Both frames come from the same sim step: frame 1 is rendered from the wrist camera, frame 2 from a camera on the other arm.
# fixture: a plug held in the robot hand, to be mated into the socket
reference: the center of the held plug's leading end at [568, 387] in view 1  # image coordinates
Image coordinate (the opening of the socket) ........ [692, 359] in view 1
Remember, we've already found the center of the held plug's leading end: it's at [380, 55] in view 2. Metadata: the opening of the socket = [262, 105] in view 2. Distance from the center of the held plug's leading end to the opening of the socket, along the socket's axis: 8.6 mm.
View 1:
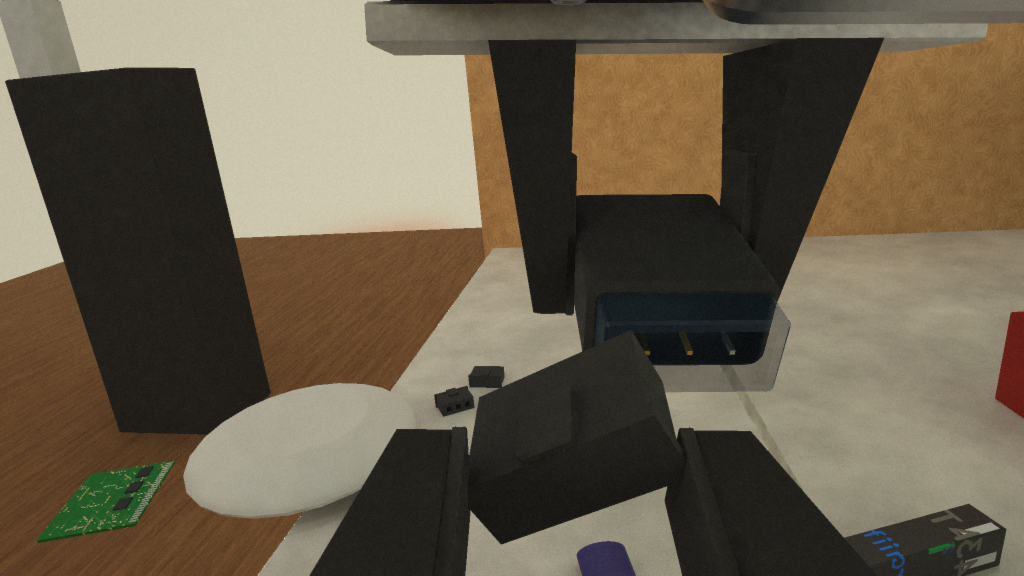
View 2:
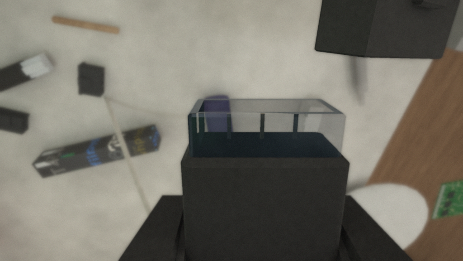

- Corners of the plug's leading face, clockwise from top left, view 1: [479, 395], [630, 328], [662, 379], [514, 440]
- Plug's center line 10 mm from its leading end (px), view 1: [570, 446]
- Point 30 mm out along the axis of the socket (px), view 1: [775, 556]
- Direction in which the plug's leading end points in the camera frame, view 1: [0.06, -0.48, 0.87]
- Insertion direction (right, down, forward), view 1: [-0.01, -0.51, 0.86]
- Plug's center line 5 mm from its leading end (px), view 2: [388, 21]
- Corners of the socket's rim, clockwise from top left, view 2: [203, 99], [316, 99], [333, 111], [198, 111]
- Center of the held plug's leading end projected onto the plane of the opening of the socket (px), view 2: [372, 108]
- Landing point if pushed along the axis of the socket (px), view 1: [563, 345]

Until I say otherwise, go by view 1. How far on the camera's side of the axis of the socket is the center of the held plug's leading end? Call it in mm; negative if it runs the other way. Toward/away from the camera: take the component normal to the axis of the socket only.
7.9

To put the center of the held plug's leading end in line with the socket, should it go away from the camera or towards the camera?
Away

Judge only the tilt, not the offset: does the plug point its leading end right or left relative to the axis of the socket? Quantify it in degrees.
3 degrees right

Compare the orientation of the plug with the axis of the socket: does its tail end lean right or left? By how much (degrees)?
3 degrees left

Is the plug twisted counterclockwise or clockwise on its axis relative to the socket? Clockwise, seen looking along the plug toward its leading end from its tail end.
Counterclockwise

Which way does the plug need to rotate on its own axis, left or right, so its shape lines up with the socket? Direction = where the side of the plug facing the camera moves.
Right

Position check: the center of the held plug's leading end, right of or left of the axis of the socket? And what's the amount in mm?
16.4 mm left

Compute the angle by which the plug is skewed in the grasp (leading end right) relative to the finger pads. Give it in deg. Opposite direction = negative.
3

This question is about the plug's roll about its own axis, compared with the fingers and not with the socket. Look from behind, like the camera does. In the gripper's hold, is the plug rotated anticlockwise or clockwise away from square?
It's rotated anticlockwise by 31 degrees.

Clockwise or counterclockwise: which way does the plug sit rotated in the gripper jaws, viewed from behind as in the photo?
Counterclockwise

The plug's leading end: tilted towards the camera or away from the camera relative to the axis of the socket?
Away

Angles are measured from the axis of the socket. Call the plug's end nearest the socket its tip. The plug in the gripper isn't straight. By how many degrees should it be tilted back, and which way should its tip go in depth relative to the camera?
3°, tip toward the camera

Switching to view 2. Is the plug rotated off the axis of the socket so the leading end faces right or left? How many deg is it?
4 degrees left

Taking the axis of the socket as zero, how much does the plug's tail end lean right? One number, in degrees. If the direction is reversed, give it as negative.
4
